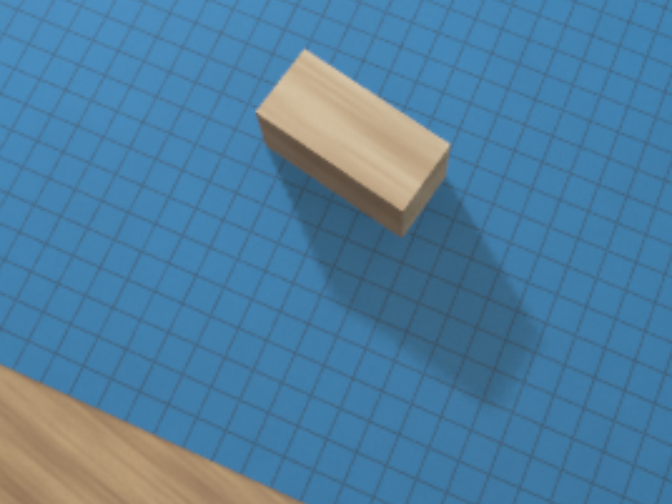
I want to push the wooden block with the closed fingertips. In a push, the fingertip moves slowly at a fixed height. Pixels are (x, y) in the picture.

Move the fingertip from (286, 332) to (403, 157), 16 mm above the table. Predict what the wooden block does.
It slides, and turns counterclockwise by about 45° (seen from above).

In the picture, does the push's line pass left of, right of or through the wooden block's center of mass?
Right of it

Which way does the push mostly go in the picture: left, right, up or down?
up
